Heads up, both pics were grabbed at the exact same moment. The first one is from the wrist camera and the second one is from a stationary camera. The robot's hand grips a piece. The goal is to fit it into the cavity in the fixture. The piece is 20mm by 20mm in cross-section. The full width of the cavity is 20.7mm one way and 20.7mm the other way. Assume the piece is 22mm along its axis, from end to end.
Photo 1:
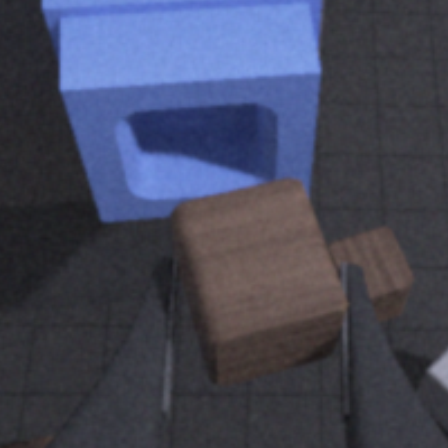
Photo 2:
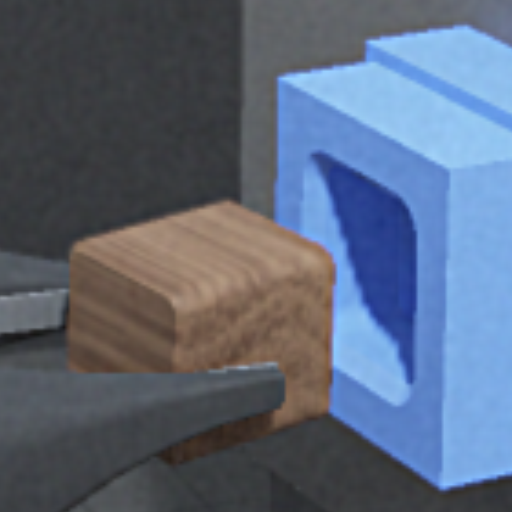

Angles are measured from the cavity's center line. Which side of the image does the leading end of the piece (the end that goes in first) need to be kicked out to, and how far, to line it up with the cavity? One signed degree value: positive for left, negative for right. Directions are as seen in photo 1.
-10.4°
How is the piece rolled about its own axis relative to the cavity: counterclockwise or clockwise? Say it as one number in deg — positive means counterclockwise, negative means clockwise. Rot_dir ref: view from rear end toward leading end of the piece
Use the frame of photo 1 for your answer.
-1.8
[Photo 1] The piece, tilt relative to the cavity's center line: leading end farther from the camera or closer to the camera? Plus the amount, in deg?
0.6 degrees closer
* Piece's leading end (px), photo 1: [235, 220]
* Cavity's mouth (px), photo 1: [200, 154]
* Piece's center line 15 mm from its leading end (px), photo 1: [263, 305]
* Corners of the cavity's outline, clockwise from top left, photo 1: [126, 120], [265, 110], [264, 184], [142, 194]
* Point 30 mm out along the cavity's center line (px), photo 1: [217, 326]
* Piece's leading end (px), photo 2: [279, 306]
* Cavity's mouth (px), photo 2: [357, 276]
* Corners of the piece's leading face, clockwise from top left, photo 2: [228, 203], [336, 254], [330, 412], [224, 356]
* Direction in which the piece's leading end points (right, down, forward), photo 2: [0.78, -0.10, 0.61]
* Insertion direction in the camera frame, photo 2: [0.88, -0.07, 0.46]
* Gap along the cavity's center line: 13 mm
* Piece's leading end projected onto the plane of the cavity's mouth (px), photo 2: [377, 288]
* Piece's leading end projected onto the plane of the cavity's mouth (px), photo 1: [227, 152]
